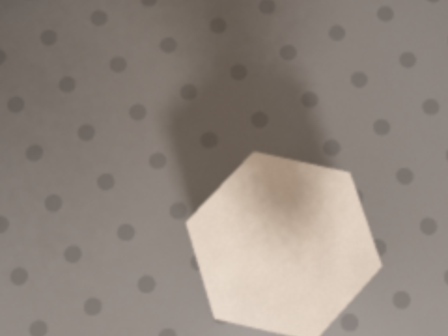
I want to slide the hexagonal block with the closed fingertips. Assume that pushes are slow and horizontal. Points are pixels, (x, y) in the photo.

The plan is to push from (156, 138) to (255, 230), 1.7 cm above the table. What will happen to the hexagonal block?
It slides along with almost no turn.
